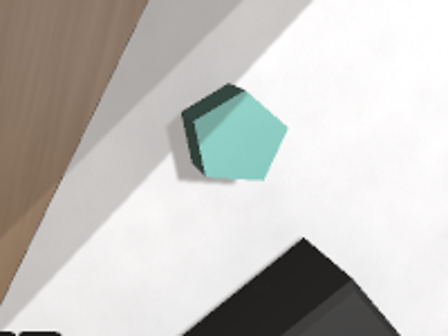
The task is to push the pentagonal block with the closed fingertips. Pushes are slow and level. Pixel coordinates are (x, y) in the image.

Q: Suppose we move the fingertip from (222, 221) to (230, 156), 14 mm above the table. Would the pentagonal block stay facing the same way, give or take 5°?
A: Yes.

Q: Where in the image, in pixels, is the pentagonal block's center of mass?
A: (231, 134)

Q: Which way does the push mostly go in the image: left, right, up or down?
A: up
